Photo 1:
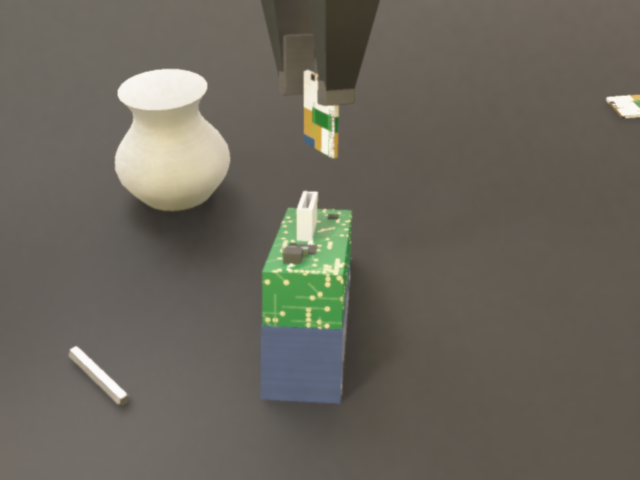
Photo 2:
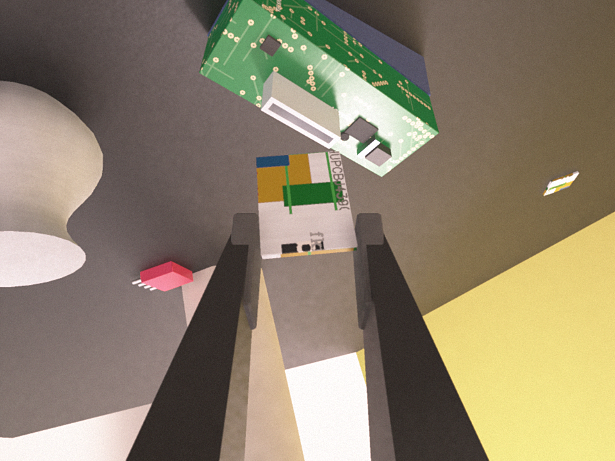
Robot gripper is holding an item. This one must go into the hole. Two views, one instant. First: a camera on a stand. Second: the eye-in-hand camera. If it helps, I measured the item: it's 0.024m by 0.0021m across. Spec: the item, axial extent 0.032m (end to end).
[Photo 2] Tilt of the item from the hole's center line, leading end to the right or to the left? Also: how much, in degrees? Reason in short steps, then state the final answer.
Leading end at (297, 156)
30 mm back along its center line: (308, 246)
If it were straight, that would be at (296, 242)
The difference has a component of 12.7 px to the right
At about 4.02 px/mm, that's 12.7 / 4.02 = 3.2 mm
Its rear end leans asin(3.2 / 30) = 6° that way, so its leading end points to the left
Answer: Left, 6°
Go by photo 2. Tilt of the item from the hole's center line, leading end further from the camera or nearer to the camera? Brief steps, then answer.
If it were straight, the item would be seen about 45° from end-on
It's seen about 48° from end-on
Its rear end leans 48 - 45 = 3° further from the camera, so its leading end points nearer to the camera
Answer: Nearer
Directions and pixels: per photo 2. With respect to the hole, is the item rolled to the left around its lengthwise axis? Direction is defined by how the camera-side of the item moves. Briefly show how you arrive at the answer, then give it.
Across its leading end, its midline runs from (256, 159) to (339, 152)
Matched to the hole, that would run from (262, 141) to (329, 169)
So it's rolled about 37° to the left
Answer: Yes
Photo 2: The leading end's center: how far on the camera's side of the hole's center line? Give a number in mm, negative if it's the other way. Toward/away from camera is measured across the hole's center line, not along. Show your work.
Photo 2: leading end at (297, 156), hole at (302, 124)
Photo 1: leading end at (320, 150), hole at (307, 200)
Let g be the gap along the axis, d the offset away from photo 2's camera, and s the offset to the right in photo 2
s ≈ -1.2 mm
In photo 2 it looks 8.8 mm out along the axis: 0.65 g + 0.76 d = 8.8
In photo 1 it looks 21.8 mm out along the axis: 0.96 g - 0.14 d - 0.24 s = 21.8
Solving: g = 21.4 mm, d = -6.7 mm
Answer: +6.7
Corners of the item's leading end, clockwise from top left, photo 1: (303, 142), (307, 141), (337, 157), (333, 158)
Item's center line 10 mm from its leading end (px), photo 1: (320, 127)
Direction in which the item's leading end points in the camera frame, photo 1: [-0.02, 0.90, 0.43]
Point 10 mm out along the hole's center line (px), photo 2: (301, 145)
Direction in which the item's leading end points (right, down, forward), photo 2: [-0.10, -0.85, 0.52]
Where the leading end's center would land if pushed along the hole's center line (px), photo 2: (298, 108)
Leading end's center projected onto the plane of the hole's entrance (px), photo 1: (319, 197)
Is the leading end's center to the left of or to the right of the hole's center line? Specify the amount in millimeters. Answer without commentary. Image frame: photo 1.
Right, 5.1 mm
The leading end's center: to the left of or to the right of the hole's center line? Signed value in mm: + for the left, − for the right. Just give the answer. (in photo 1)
-5.1
